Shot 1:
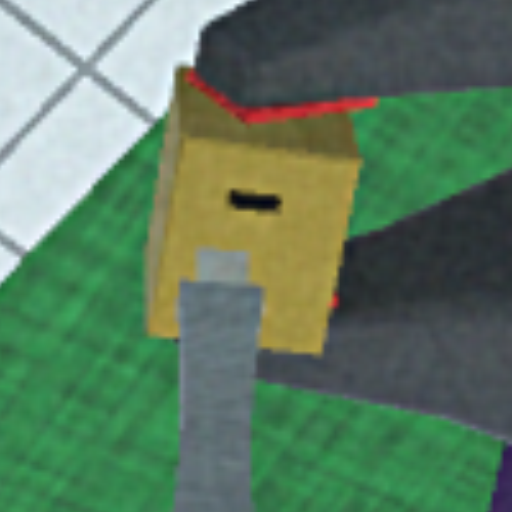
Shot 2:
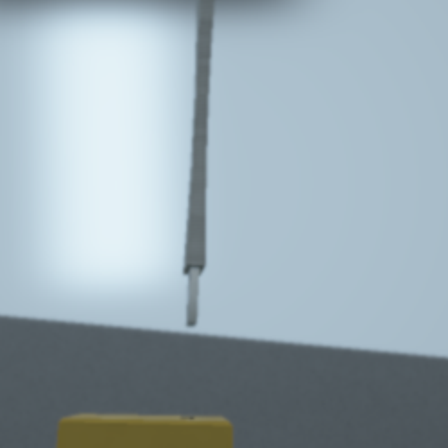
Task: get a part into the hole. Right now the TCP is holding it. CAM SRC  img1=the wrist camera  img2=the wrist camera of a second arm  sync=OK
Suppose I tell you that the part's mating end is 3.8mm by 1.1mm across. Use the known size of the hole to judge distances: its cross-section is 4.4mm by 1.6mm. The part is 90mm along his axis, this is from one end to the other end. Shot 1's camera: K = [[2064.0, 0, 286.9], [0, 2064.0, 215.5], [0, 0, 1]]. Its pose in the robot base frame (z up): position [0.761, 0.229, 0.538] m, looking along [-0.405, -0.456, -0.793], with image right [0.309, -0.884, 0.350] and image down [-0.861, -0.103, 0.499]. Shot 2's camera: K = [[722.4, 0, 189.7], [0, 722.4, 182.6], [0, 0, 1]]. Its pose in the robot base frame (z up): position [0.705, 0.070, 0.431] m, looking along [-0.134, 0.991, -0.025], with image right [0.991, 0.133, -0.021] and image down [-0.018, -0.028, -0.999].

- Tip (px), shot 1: (222, 256)
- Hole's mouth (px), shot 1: (254, 201)
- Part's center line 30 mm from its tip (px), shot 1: (214, 457)
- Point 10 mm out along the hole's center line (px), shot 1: (260, 258)
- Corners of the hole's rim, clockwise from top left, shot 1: (229, 189), (281, 196), (278, 214), (226, 207)
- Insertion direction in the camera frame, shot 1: [-0.06, -0.44, 0.89]
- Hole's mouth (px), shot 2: (187, 418)
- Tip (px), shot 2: (191, 325)
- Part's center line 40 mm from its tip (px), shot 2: (203, 47)
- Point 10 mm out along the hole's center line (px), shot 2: (188, 332)
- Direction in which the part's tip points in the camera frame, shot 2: [-0.04, 0.94, -0.33]
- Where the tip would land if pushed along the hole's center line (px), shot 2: (189, 417)
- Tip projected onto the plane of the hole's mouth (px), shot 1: (217, 193)

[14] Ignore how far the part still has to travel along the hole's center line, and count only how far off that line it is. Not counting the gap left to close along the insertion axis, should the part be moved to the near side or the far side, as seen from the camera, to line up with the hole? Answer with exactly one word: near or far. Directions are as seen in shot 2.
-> near

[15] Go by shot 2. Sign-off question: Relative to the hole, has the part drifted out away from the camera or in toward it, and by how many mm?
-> Out away from the camera, 3.1 mm

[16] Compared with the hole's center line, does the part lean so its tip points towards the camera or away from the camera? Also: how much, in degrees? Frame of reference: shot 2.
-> Towards, 3°

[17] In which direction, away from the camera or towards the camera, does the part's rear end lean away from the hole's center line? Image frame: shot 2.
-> Away

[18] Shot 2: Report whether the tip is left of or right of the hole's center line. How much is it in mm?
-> Right, 0.3 mm

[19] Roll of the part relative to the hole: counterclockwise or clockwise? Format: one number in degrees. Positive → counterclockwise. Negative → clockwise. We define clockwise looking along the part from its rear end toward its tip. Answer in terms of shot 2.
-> 5

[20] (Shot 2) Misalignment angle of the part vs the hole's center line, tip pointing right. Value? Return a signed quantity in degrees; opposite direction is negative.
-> -1
